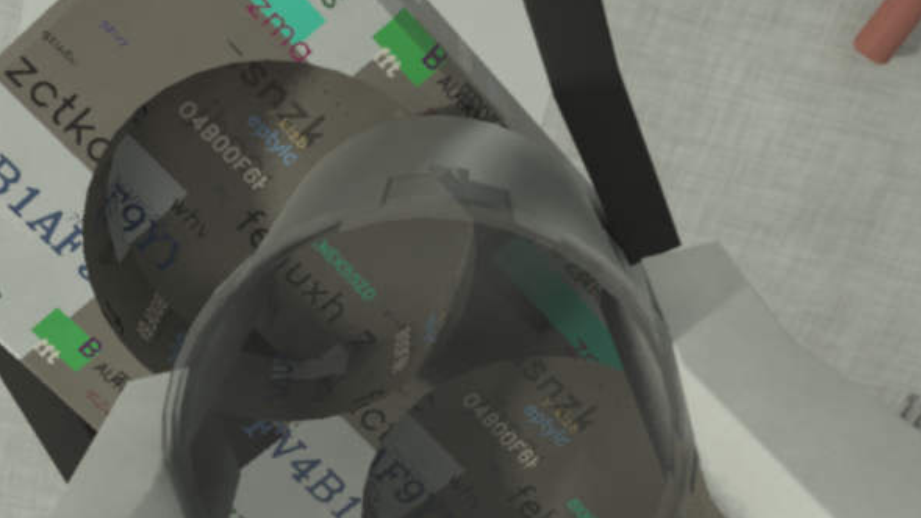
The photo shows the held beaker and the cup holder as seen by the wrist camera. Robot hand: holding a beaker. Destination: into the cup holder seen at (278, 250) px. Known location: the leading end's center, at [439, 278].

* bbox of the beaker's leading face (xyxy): [271, 115, 608, 429]
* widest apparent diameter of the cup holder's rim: 395 px
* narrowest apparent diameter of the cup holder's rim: 356 px
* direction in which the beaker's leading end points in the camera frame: [0.03, -0.26, 0.97]
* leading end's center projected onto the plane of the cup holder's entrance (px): [439, 260]
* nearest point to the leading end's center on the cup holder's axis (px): [272, 268]
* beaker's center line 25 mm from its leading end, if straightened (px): [437, 362]

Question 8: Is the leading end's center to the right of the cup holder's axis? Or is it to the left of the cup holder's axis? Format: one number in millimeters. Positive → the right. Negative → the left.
25.2

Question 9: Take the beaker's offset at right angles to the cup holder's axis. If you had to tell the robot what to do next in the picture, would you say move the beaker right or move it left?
I'd say move it left.

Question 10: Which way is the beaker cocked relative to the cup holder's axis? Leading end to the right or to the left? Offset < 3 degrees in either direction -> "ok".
ok

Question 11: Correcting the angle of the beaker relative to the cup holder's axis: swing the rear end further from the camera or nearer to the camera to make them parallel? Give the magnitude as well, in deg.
further, 3 degrees
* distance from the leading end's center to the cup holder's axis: 25.4 mm
